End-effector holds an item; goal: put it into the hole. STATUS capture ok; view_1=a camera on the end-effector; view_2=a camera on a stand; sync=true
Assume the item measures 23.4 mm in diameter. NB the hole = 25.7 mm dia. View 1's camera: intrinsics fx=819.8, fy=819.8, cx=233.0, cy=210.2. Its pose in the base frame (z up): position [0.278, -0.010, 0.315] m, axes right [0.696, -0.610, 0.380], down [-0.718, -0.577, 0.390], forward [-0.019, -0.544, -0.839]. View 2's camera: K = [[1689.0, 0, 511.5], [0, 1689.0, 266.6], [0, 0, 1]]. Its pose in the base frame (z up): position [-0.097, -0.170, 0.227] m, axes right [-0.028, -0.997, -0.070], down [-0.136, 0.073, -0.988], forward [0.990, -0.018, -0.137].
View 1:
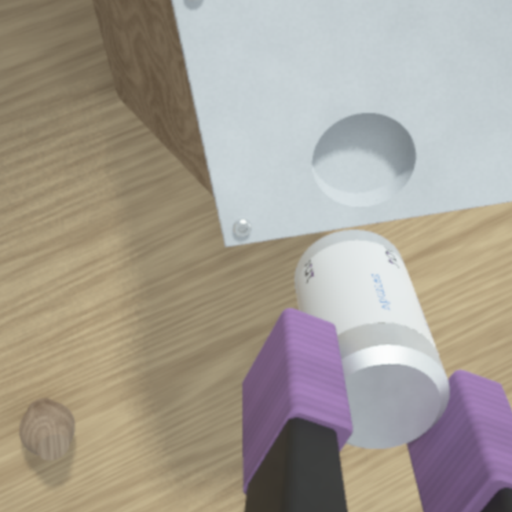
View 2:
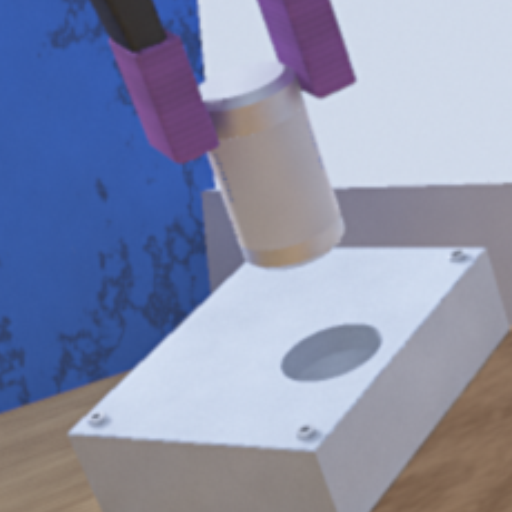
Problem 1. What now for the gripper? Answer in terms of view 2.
Shift the item 13 mm away from the camera. Then slide it straight in.
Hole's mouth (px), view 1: (363, 161)
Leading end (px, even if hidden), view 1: (348, 271)
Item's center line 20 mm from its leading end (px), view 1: (363, 328)
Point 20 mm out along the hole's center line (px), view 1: (377, 199)
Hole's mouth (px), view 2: (331, 352)
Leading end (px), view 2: (297, 249)
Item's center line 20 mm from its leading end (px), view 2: (270, 170)
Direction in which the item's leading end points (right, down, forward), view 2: [0.23, 0.86, 0.44]
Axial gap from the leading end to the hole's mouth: 34 mm
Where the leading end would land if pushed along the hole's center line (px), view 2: (341, 375)
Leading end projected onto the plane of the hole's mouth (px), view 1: (330, 196)
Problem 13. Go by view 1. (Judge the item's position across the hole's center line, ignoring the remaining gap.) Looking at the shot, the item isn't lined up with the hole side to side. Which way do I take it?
Right
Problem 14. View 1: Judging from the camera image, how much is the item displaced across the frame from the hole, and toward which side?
10 mm toward the left
